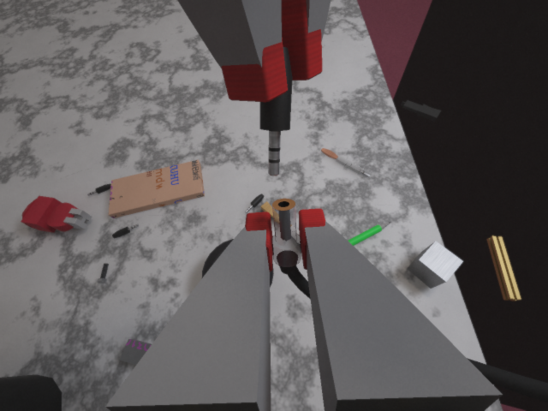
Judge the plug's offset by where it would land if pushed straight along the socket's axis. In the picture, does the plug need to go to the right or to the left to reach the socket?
It needs to go to the right.
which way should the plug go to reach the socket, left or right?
right
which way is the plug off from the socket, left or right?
left
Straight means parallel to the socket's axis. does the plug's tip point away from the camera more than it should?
no
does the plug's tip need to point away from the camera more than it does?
yes
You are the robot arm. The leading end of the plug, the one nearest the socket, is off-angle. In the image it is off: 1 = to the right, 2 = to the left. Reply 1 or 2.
2
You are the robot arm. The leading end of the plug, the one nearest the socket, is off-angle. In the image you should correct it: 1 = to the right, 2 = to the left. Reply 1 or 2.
1
